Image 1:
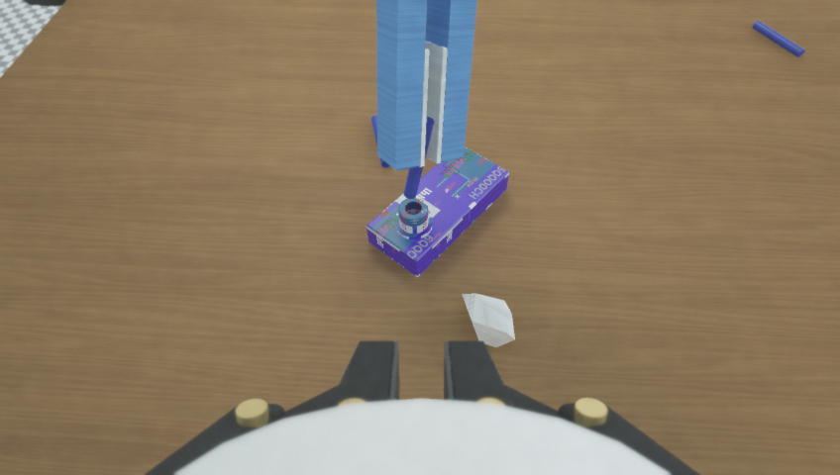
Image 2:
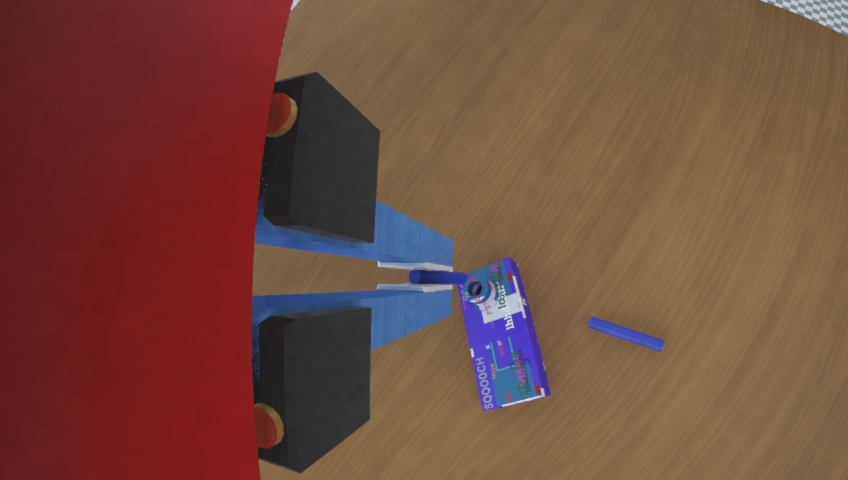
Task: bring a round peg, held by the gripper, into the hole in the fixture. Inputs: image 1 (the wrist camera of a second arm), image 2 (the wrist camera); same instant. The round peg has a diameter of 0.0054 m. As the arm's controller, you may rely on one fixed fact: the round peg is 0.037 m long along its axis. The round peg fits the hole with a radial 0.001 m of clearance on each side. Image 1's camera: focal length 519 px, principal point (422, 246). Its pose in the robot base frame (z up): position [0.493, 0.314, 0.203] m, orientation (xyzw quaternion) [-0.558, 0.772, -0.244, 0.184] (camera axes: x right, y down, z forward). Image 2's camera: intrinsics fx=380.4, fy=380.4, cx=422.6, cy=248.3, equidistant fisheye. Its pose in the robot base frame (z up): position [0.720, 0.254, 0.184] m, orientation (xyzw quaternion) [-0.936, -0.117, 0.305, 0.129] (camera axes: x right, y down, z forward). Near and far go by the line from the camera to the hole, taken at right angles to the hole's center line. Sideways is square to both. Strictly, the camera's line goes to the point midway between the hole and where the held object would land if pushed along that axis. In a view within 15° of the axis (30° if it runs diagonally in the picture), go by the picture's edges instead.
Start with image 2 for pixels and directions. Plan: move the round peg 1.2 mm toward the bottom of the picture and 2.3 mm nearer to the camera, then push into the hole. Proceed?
No. Swing the round peg's rear end 12° toward the top of the picture and 6° further from the camera, pivoting on its leading end. Then make that move, and push it straight in.
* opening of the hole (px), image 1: (413, 207)
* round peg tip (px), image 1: (410, 194)
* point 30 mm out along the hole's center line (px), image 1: (411, 159)
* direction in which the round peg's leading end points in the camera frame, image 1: [-0.19, 0.67, 0.72]
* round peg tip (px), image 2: (461, 278)
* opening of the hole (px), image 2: (474, 288)
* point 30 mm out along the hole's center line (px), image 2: (442, 271)
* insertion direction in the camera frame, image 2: [0.54, 0.31, 0.78]
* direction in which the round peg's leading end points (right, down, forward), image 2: [0.55, 0.08, 0.83]
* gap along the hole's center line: 11.5 mm
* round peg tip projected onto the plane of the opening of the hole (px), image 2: (472, 284)
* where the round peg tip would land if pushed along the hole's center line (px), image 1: (410, 211)
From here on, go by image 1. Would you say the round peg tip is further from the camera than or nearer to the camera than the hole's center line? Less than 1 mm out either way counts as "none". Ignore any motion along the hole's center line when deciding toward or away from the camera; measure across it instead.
nearer
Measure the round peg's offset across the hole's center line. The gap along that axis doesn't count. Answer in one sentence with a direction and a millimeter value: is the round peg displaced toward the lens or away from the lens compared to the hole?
It is displaced 2.3 mm toward the lens.
